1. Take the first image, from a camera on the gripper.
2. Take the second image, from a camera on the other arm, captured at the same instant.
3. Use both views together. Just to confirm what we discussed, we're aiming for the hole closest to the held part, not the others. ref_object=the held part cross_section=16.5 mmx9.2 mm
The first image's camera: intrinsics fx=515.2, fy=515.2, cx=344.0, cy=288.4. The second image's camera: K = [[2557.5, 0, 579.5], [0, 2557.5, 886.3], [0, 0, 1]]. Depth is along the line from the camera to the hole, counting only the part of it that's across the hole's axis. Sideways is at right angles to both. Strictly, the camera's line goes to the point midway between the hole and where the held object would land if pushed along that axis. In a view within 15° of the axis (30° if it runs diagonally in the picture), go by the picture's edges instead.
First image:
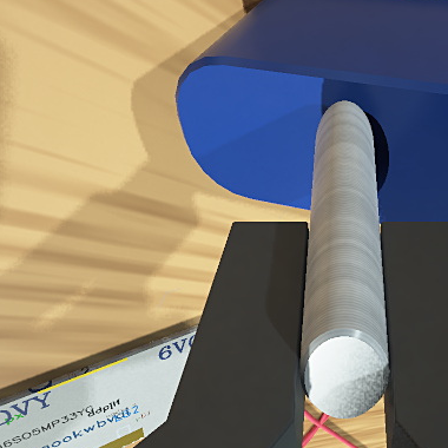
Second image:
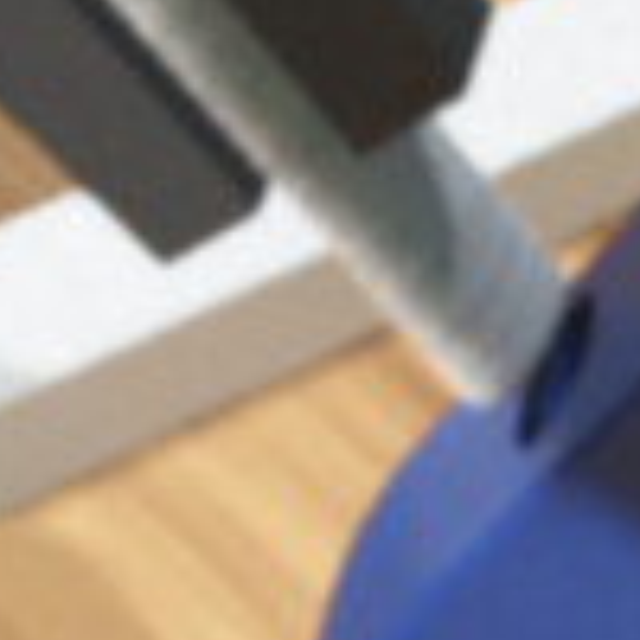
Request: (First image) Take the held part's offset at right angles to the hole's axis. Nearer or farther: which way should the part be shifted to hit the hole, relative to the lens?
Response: Farther
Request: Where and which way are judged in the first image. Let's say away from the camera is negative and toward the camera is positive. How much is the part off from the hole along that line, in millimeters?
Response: +2.1 mm
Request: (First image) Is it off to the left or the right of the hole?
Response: left
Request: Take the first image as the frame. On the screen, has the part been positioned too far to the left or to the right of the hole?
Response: It has been positioned too far to the left.
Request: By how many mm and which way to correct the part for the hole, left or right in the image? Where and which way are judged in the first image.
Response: 3.1 mm right
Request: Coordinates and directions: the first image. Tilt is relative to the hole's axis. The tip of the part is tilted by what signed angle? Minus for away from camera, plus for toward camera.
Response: -8°
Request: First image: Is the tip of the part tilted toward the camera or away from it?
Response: away
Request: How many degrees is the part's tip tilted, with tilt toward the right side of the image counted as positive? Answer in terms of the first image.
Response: -16°
